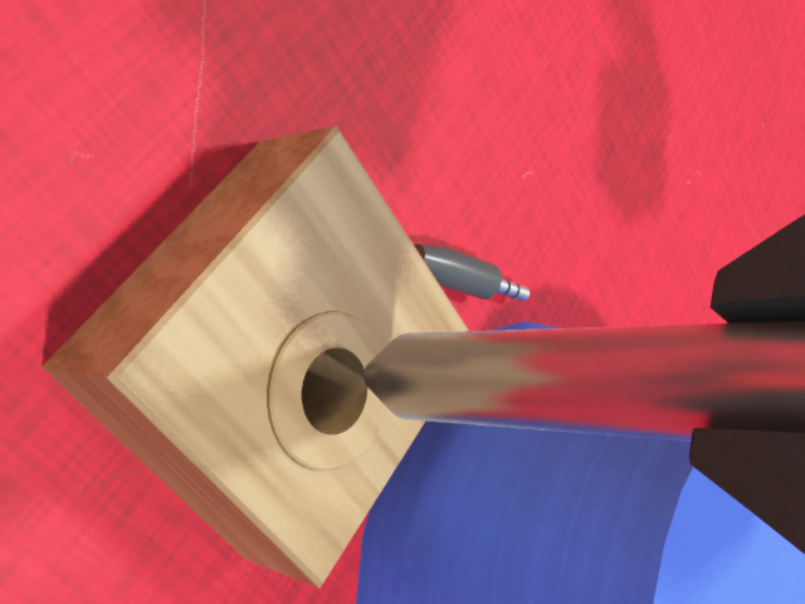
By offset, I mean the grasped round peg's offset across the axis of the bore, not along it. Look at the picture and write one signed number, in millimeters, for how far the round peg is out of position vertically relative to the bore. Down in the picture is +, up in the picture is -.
-3 mm

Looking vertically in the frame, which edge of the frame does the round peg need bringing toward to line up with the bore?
The bottom edge

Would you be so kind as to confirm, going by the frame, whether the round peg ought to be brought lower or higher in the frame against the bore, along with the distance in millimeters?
Lower, 3 mm

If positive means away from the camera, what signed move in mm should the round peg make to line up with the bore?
-5 mm

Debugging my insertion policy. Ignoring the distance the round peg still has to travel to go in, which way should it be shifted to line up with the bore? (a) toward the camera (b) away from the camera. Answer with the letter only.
a

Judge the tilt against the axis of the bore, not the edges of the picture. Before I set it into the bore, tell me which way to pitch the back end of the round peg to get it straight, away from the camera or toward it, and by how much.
Away from the camera by 2°

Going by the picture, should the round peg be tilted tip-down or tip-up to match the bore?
tip-up

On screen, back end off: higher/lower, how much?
Higher, 3°

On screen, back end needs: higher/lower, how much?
Lower, 3°
